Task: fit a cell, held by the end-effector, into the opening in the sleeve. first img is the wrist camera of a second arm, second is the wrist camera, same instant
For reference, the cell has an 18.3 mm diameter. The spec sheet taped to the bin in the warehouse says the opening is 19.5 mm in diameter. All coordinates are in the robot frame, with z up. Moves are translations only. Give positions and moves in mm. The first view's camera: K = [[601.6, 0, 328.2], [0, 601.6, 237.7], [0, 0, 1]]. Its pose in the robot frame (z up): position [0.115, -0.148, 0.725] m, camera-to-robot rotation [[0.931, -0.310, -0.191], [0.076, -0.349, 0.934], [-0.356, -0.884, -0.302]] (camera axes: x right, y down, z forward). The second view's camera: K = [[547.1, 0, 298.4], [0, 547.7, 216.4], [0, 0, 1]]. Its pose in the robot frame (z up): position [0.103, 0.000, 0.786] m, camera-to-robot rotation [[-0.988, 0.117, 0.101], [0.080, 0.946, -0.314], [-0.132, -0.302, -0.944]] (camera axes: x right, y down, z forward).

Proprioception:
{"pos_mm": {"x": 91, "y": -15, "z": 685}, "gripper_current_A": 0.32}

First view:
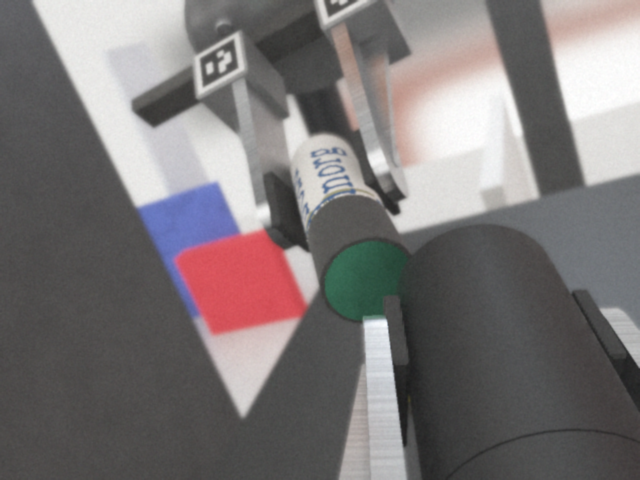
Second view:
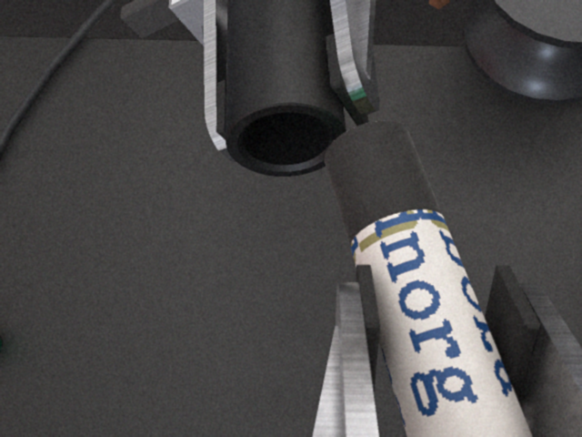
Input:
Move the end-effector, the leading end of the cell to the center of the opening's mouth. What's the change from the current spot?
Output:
{"x": 17, "y": -6, "z": -5}
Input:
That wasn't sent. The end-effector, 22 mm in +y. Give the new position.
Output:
{"x": 91, "y": 7, "z": 685}
